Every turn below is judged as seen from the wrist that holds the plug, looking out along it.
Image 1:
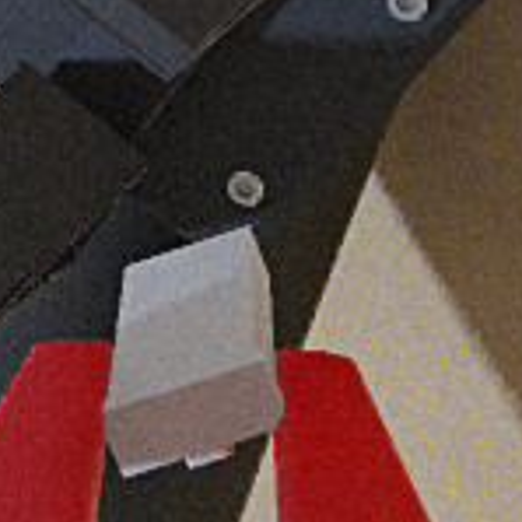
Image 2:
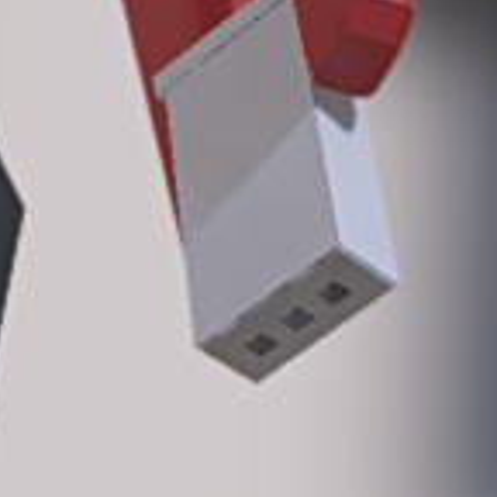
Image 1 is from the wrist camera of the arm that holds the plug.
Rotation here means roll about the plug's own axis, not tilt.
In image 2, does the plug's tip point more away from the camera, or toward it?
toward
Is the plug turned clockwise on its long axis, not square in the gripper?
no
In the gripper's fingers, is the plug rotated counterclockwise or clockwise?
counterclockwise
